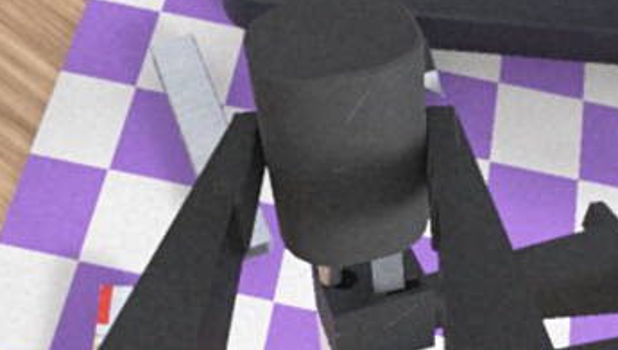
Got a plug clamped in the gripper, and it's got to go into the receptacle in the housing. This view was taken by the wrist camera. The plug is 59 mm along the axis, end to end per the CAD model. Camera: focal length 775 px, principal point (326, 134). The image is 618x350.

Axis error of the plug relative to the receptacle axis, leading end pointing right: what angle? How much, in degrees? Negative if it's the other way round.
1.3
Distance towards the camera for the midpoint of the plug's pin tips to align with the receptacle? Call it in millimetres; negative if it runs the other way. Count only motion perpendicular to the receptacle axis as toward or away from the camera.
-0.7
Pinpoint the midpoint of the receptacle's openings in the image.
(369, 270)
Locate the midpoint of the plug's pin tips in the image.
(357, 272)
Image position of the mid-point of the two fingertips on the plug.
(344, 132)
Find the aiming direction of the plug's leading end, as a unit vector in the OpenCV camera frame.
[0.10, 0.80, 0.59]
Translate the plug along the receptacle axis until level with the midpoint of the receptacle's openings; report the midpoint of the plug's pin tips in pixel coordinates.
(358, 274)
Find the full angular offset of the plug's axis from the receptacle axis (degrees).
1.4
